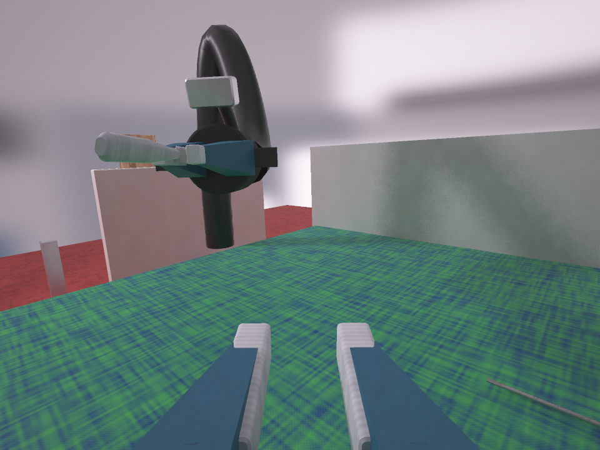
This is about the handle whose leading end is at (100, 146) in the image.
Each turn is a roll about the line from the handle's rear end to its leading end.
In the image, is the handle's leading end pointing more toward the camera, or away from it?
toward

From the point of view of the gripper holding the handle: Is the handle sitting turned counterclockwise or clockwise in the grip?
counterclockwise

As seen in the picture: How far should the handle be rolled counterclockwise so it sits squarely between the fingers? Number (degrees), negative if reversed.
+15
